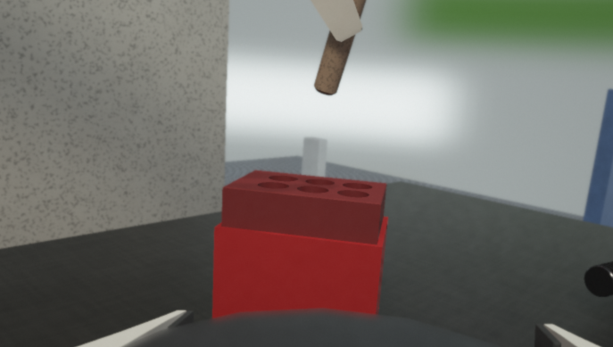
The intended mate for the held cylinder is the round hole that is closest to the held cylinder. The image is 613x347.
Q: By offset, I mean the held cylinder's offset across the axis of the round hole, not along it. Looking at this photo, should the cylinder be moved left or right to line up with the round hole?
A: It should be moved right.
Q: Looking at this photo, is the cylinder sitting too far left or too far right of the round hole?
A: It's sitting too far left.
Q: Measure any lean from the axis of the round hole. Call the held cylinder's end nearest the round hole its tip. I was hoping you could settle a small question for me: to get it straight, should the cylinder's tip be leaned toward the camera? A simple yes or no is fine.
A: Yes
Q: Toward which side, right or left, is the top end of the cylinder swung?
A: right
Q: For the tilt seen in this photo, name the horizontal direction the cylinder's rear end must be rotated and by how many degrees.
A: Left, 13°
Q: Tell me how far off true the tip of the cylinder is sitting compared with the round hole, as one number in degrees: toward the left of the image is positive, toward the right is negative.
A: 13°
